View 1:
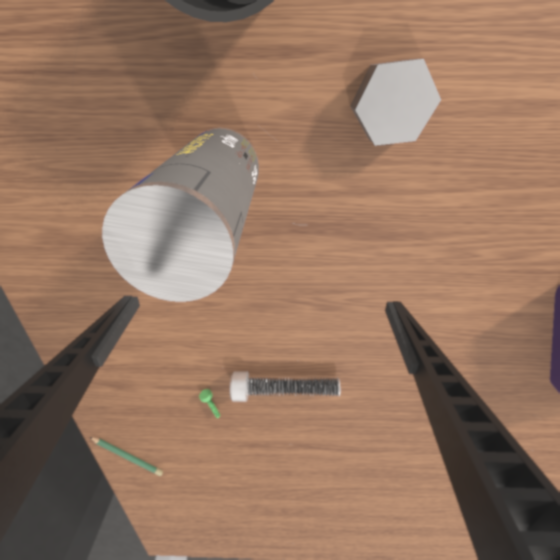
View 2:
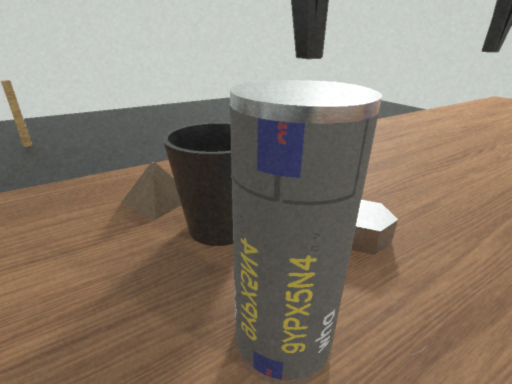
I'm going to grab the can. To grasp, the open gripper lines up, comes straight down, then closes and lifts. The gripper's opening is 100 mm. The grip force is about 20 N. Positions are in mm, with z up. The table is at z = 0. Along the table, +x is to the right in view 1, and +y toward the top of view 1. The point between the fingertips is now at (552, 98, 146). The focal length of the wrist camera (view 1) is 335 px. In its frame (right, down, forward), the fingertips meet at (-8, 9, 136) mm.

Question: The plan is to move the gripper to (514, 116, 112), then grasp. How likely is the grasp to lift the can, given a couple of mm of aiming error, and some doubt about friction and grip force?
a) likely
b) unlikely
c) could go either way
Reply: a

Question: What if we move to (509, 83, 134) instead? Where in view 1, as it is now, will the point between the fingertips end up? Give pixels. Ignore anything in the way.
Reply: (171, 312)

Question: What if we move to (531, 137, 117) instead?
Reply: (212, 184)

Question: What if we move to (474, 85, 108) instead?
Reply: (120, 275)

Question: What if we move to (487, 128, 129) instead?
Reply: (102, 213)

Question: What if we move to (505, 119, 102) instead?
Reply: (171, 212)

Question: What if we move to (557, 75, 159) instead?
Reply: (273, 366)

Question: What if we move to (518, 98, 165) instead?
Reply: (162, 332)

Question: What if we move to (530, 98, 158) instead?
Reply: (201, 321)
